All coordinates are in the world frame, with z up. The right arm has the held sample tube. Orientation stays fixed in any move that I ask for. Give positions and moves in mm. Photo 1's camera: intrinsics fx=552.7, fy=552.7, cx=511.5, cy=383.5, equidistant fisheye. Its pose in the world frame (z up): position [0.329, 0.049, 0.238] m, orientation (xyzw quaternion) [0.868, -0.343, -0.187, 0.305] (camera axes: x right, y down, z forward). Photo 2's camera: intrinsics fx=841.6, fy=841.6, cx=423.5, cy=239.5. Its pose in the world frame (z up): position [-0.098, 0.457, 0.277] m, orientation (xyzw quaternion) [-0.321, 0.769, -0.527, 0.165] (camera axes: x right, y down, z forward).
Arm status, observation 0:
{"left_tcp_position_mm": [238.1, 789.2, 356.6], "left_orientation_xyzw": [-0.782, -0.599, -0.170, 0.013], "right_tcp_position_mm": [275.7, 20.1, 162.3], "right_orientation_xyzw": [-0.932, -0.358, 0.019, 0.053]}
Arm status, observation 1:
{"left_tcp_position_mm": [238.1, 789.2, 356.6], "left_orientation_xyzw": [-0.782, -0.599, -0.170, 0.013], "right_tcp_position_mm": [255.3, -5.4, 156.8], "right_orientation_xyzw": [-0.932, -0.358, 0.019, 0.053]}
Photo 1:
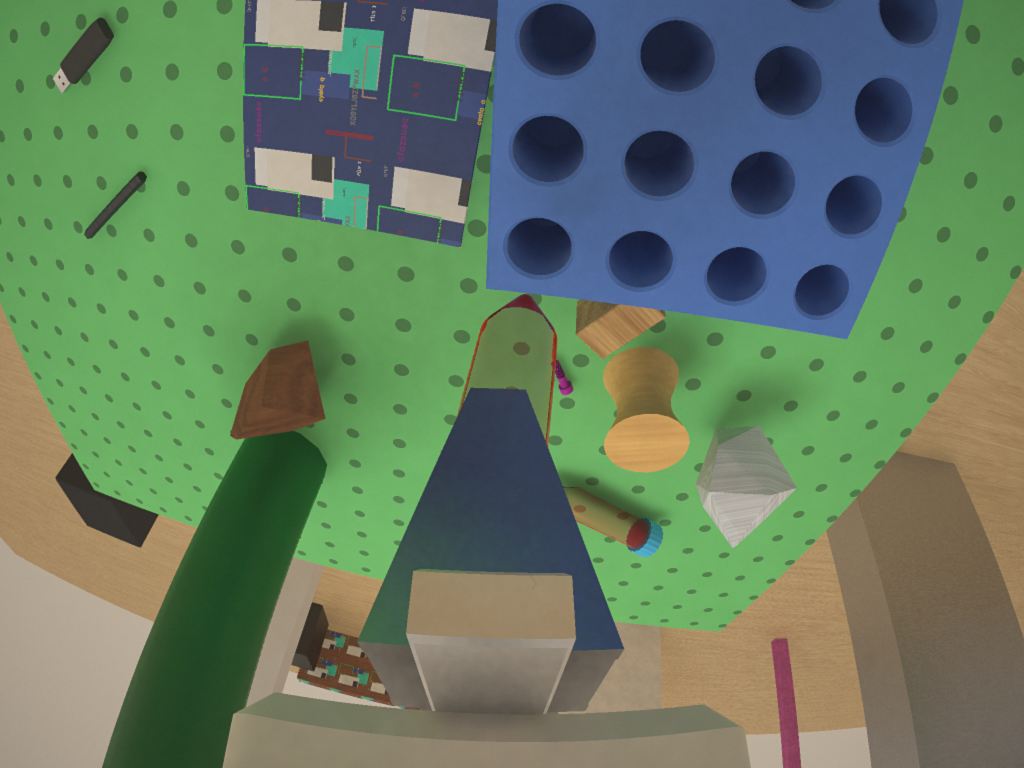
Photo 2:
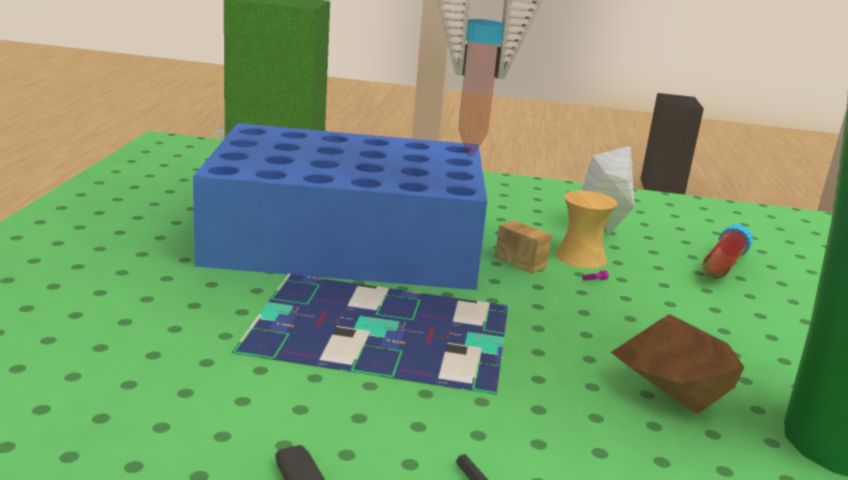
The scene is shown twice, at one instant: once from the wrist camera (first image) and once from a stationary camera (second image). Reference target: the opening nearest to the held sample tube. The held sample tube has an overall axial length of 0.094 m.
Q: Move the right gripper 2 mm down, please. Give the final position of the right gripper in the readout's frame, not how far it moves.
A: [255.3, -5.4, 154.8]
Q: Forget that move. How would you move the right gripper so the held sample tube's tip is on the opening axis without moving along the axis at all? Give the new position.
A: [259.4, -4.1, 156.8]
